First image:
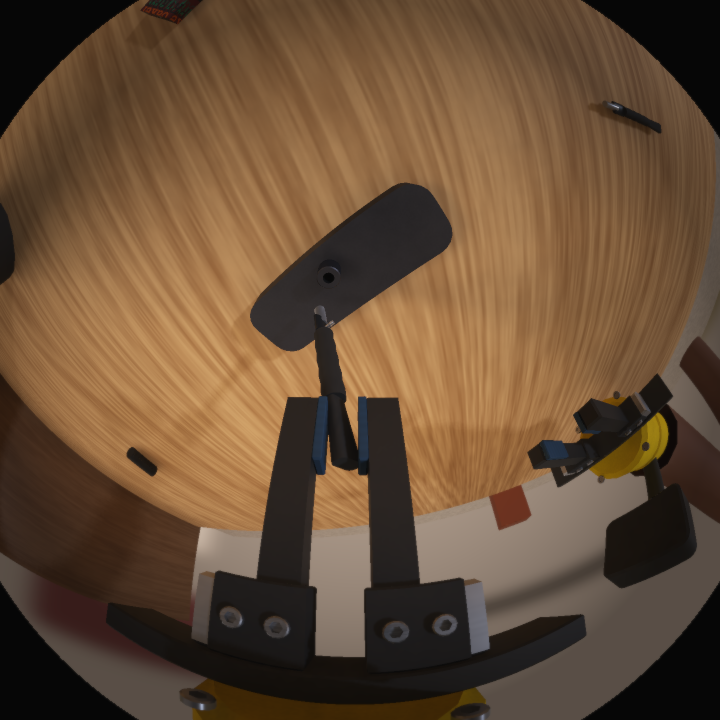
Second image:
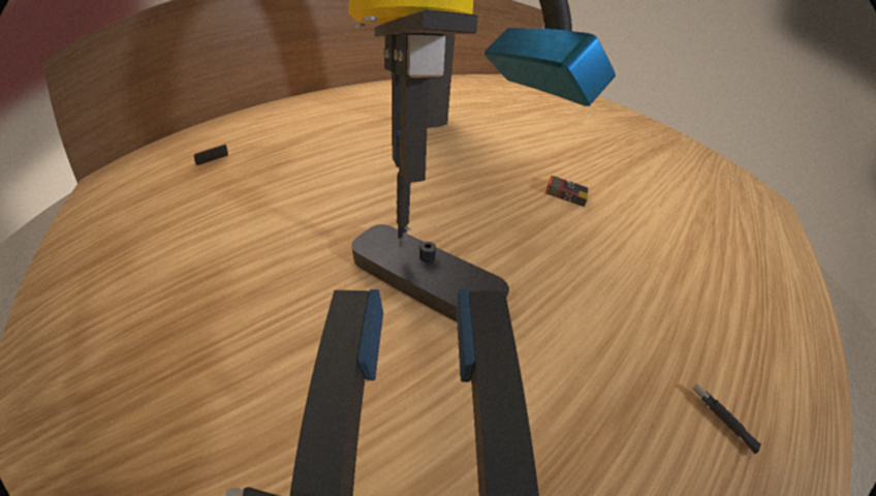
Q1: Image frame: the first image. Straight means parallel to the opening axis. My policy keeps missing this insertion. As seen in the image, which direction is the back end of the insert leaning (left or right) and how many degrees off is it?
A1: Right, 8 degrees

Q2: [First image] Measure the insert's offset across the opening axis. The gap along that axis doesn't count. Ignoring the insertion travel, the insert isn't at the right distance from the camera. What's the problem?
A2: It's too far from the camera.

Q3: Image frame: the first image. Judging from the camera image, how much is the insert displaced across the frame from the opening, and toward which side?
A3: 1.9 mm toward the left

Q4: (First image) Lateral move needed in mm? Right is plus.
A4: 1.9 mm

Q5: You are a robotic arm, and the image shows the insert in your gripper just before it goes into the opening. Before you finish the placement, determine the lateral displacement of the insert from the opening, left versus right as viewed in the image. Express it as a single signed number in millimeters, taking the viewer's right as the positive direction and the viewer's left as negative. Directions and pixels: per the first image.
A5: -1.9 mm
